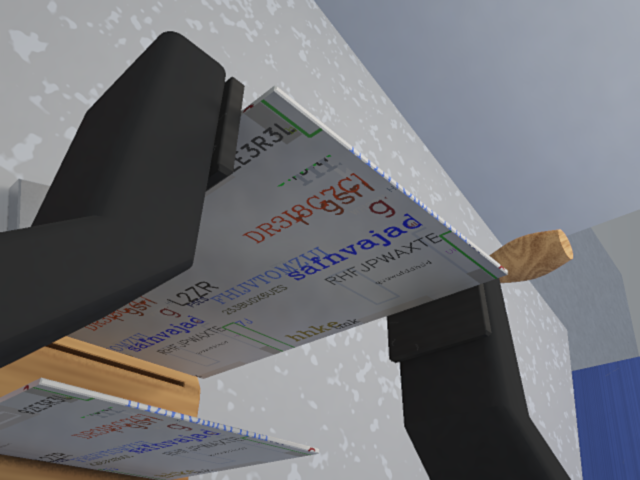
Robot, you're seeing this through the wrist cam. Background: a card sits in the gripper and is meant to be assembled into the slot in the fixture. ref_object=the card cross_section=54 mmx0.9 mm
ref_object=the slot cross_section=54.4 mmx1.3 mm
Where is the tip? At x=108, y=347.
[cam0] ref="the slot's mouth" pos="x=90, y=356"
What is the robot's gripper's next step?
It's lined up and straight, so slide it straight in.
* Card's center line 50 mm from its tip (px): x=248, y=280
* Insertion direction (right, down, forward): [-0.73, 0.35, 0.58]
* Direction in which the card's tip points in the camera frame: [-0.73, 0.35, 0.58]
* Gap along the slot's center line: 8.8 mm
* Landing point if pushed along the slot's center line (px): x=90, y=356
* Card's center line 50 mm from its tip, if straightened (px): x=249, y=280
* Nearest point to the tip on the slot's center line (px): x=108, y=347
